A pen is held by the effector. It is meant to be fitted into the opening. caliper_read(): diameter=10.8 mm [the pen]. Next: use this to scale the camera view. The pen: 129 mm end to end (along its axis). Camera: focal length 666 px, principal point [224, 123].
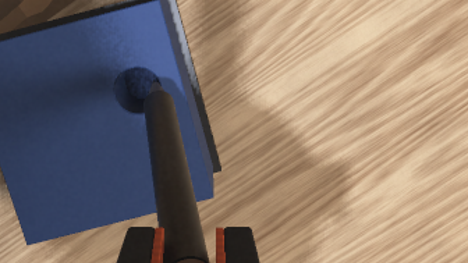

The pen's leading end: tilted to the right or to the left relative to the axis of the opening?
left
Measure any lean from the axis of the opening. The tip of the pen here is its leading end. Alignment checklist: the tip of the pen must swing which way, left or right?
right
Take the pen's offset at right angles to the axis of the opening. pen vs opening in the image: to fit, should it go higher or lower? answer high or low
low
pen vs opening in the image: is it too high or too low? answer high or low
high
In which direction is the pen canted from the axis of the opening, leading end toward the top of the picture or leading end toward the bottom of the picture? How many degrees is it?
up, 15 degrees
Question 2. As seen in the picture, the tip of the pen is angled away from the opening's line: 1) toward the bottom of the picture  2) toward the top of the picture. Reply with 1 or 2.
2
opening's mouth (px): [137, 90]
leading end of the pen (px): [154, 80]
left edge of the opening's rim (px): [114, 90]
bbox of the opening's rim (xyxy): [114, 67, 161, 113]
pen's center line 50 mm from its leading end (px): [165, 140]
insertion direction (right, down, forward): [-0.02, -0.20, 0.98]
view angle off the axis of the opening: 11 degrees
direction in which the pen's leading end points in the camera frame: [-0.16, -0.44, 0.88]
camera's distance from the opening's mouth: 26.7 cm
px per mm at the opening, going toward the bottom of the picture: 2.5
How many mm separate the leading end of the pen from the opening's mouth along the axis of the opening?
Unclear from nearly end-on: about 0 to 18 mm. A look from the side would settle it.
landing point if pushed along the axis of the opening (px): [156, 77]
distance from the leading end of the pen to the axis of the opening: 9.0 mm
